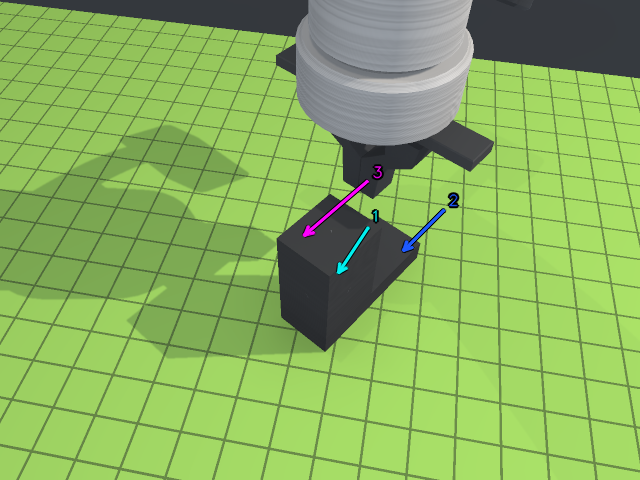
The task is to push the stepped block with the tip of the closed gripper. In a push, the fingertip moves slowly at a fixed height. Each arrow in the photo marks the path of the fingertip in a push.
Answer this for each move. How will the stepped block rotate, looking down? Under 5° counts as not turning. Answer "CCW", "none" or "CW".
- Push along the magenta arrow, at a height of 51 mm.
CCW
